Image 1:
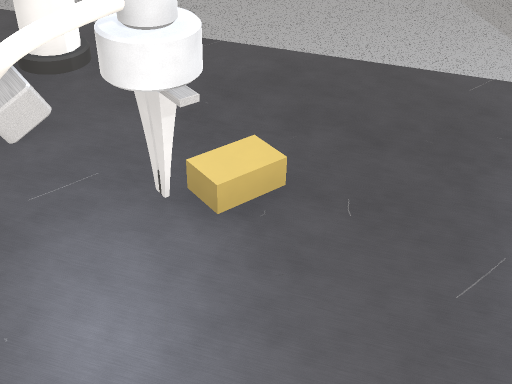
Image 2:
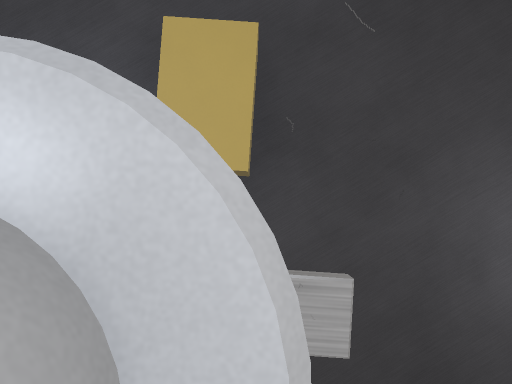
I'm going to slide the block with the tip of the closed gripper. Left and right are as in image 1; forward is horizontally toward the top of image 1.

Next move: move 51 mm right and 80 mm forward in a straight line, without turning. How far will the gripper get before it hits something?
About 39 mm
